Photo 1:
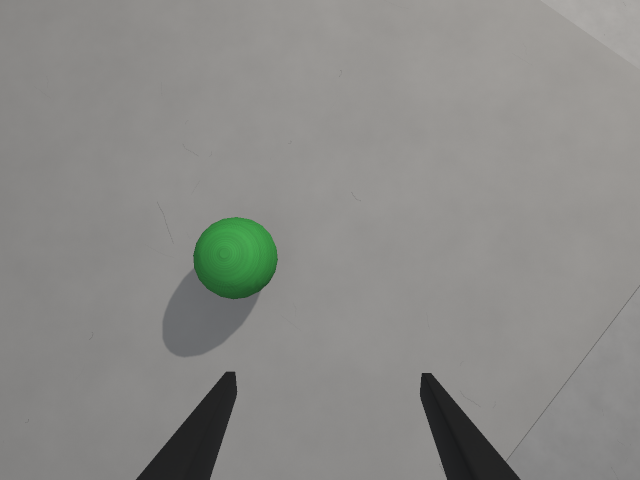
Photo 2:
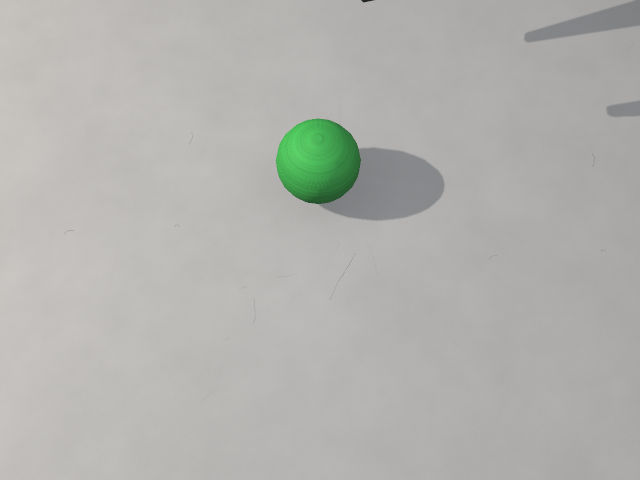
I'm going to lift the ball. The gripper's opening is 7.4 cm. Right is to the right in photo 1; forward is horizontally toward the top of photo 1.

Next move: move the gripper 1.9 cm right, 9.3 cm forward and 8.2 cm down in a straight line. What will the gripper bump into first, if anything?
Nothing
